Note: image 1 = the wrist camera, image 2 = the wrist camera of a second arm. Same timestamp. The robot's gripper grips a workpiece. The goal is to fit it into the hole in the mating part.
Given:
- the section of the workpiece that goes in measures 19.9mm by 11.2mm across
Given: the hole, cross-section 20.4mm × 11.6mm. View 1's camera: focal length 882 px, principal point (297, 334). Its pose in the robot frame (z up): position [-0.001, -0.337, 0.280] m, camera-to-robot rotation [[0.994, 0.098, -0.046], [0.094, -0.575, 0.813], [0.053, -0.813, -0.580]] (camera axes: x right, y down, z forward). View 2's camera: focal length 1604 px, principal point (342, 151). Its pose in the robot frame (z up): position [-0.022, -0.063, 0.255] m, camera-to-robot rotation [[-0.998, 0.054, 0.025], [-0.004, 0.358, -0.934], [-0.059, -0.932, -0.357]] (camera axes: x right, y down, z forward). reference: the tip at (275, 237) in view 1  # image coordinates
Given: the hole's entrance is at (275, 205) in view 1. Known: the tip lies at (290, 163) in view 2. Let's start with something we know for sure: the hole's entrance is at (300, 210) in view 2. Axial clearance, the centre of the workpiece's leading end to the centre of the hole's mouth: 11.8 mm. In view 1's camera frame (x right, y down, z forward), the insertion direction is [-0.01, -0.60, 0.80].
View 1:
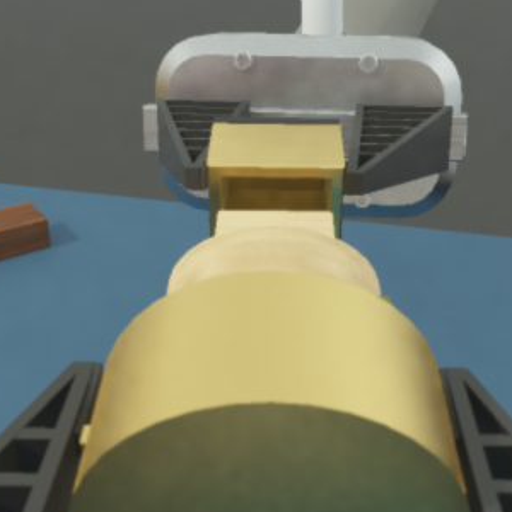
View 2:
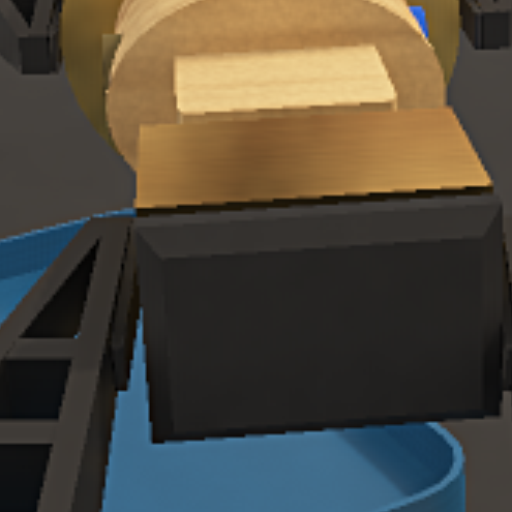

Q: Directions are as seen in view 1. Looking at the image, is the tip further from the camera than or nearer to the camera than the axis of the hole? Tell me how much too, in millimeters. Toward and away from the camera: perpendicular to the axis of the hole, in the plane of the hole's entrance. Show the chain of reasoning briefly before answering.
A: View 1: tip at (275, 237), hole at (275, 205)
View 2: tip at (290, 163), hole at (300, 210)
Let g be the gap along the axis, d the offset away from view 1's camera, and s the offset to the right in view 1
s ≈ 0.0 mm
In view 1 it looks 5.6 mm out along the axis: 0.47 g + 0.88 d = 5.6
In view 2 it looks 4.4 mm out along the axis: 0.37 g - 0.92 d + 0.14 s = 4.4
Solving: g = 11.9 mm, d = 0.0 mm
Answer: 0.0 mm
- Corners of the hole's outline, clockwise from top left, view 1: (221, 177), (330, 178), (327, 232), (223, 231)
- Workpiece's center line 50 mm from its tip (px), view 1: (272, 425)
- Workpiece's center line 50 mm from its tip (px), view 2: (260, 21)
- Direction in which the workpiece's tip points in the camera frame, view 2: [0.10, 0.33, -0.94]
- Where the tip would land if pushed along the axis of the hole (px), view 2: (300, 210)
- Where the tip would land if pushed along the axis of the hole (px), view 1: (275, 206)
